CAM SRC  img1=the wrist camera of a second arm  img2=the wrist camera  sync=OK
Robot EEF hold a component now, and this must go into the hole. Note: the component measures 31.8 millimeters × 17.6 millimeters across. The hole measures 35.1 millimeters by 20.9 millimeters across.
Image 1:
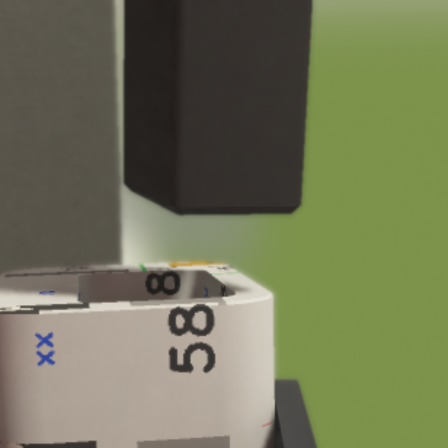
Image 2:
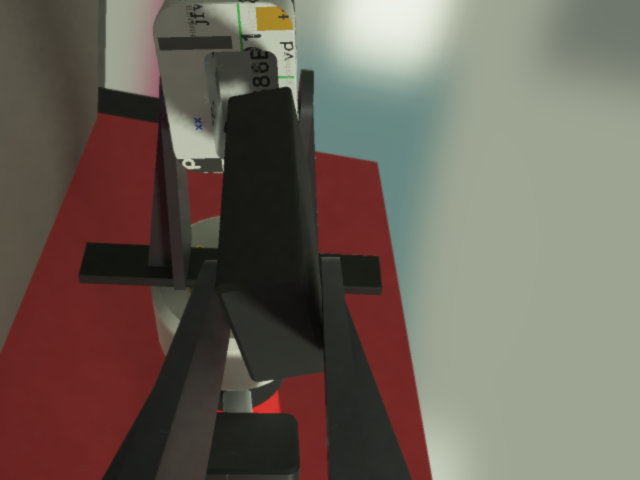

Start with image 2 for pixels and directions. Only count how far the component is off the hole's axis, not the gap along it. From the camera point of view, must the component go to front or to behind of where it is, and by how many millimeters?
To front, 2.3 mm
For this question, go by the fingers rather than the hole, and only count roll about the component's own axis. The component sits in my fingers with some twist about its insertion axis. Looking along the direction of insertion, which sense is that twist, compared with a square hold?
Counterclockwise
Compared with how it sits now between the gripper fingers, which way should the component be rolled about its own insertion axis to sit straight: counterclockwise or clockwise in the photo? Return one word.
clockwise
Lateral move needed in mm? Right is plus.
-8.5 mm
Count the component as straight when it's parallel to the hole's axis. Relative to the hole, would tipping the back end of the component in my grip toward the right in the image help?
No
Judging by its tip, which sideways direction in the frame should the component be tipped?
Right
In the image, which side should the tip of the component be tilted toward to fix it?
Right
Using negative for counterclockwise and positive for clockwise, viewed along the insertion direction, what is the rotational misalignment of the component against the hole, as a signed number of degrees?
-9°
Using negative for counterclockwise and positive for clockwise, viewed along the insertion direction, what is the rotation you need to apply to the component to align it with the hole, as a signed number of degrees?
+9°
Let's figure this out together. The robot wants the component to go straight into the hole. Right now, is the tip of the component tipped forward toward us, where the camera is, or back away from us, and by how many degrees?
Forward toward us, 4 degrees.
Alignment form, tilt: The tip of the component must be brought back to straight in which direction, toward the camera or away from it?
The tip must be brought back 4° away from the camera.
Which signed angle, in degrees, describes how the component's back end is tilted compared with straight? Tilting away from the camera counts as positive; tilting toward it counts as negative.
+4°
